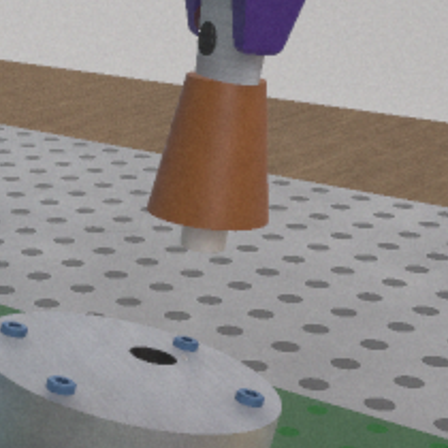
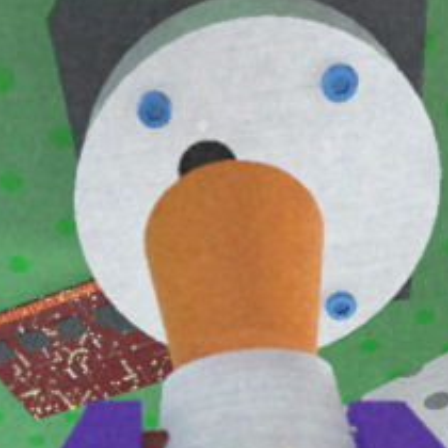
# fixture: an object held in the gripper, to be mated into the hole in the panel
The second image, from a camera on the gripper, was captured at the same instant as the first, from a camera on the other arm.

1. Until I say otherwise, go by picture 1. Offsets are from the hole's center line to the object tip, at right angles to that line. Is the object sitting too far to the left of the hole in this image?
No
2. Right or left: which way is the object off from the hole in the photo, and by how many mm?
Right, 5.0 mm
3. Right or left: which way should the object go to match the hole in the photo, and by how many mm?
Left, 5.0 mm
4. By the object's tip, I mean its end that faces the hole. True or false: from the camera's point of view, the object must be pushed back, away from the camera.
True
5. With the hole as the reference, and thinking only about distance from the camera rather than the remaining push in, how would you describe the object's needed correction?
Further from the camera
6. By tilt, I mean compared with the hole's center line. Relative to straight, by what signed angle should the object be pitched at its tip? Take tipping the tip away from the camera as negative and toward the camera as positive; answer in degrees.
+3.1°
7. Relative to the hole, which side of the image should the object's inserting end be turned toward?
Left
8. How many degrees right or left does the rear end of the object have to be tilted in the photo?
6.4° right.
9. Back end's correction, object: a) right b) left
a
